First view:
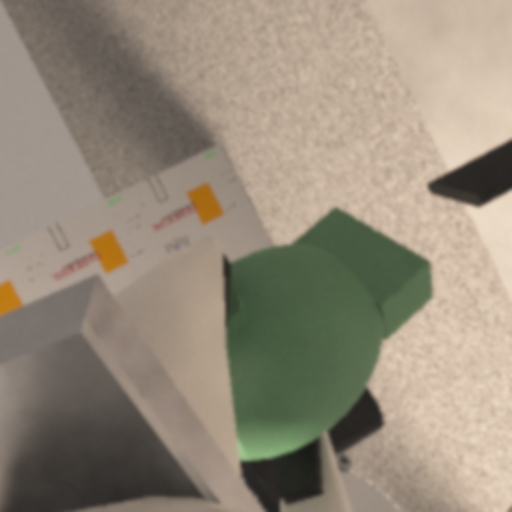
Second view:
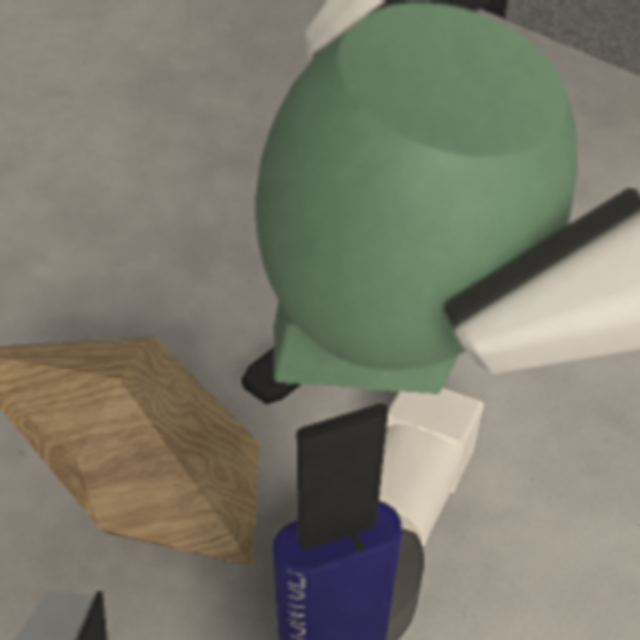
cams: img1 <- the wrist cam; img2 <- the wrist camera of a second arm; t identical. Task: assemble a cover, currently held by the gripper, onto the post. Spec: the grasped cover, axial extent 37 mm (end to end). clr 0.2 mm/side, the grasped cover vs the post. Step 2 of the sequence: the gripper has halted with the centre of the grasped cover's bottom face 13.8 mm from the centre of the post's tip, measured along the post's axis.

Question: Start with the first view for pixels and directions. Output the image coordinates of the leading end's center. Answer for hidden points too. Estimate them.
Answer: [384, 250]

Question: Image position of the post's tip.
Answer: [453, 194]

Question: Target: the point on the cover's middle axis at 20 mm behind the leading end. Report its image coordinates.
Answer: [288, 334]

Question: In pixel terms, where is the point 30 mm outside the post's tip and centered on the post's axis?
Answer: [288, 282]

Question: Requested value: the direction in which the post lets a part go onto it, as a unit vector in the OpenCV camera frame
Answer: [0.86, -0.47, 0.21]

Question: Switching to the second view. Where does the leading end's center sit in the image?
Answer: [356, 358]

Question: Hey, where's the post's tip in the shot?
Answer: [342, 420]

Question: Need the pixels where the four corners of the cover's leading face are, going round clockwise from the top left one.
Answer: [273, 321], [434, 336], [440, 396], [273, 383]

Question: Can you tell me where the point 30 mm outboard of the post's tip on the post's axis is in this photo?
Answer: [351, 226]

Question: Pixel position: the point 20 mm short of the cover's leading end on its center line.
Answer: [400, 232]

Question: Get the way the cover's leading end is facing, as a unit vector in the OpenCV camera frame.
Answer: [-0.17, 0.46, 0.87]

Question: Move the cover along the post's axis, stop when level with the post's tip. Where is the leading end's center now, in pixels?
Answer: [352, 436]

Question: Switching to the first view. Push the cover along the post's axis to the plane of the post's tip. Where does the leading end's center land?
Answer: [456, 211]

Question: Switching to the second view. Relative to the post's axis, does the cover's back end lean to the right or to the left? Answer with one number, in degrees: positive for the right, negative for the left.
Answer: 10

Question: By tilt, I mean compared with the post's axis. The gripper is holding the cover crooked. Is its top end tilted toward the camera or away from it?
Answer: toward

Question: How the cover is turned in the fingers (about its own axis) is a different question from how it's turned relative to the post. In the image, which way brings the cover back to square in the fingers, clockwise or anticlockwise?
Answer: anticlockwise

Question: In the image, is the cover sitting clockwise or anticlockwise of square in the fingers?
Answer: clockwise

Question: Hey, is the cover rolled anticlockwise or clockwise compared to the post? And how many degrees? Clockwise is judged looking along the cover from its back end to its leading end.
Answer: 20 degrees clockwise

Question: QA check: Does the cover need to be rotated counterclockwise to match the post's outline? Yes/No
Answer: Yes

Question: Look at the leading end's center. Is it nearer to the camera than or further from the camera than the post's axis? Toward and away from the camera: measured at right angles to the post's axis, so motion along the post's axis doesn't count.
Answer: nearer

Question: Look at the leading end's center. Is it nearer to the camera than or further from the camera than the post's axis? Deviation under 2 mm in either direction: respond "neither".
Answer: nearer

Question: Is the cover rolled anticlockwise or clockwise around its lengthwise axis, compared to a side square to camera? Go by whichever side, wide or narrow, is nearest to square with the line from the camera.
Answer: anticlockwise

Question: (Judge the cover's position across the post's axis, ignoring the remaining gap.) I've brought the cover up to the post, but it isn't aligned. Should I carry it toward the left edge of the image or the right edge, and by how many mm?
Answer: The left edge, 1.3 mm
